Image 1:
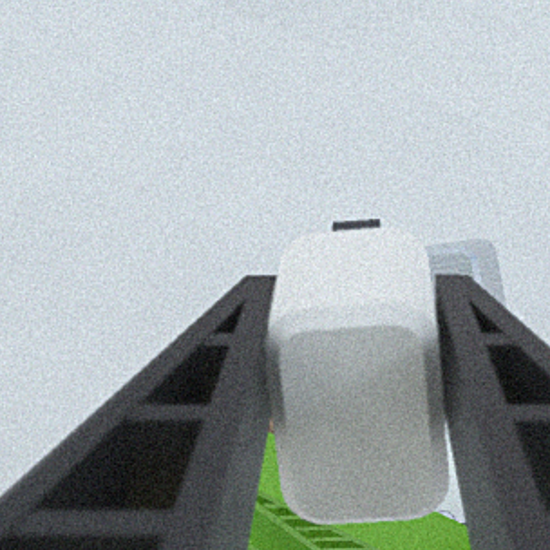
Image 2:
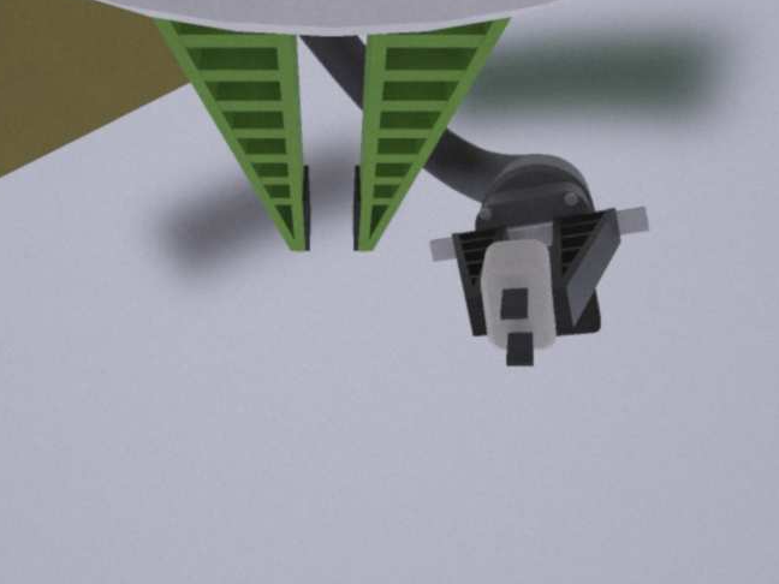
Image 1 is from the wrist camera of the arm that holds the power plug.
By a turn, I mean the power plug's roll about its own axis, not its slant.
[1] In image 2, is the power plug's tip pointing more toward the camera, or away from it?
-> toward
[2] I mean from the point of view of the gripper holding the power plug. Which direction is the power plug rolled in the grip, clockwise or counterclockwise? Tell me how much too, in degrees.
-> counterclockwise, 5 degrees
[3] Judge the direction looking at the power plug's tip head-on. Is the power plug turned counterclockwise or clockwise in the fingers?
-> clockwise
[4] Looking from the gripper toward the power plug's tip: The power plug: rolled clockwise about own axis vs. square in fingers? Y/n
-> no
